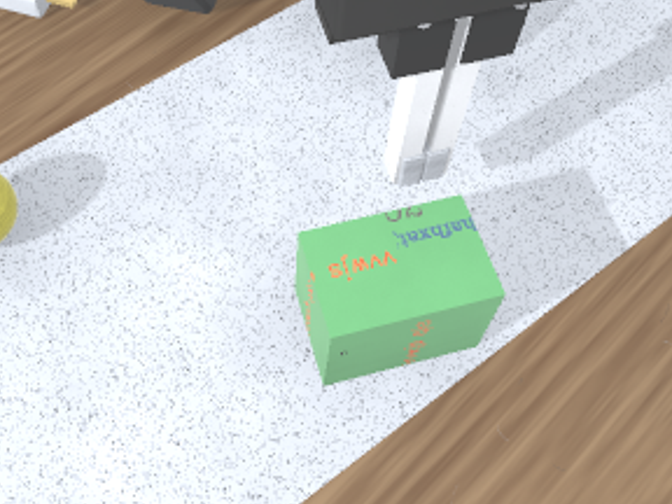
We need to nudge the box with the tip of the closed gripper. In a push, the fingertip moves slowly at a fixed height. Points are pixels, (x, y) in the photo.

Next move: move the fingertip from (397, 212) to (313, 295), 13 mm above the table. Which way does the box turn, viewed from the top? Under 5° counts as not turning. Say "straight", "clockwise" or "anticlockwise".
anticlockwise
